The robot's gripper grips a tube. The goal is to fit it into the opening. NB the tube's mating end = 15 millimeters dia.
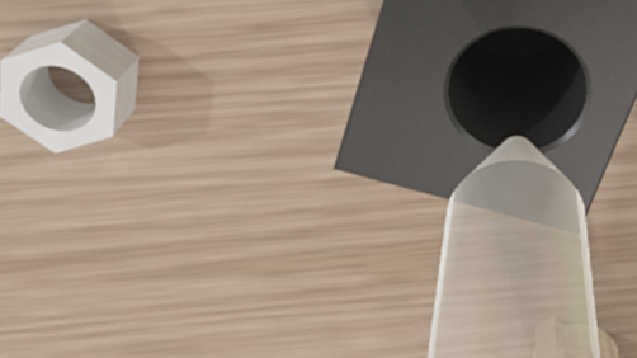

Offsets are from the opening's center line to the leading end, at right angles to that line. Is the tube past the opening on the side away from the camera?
Yes
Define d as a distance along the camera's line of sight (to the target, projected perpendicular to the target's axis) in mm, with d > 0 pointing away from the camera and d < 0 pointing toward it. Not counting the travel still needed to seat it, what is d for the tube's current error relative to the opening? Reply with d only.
3.0
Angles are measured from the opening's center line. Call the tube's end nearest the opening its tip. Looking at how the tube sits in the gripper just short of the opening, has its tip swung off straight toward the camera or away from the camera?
Its tip has swung 2° toward the camera.
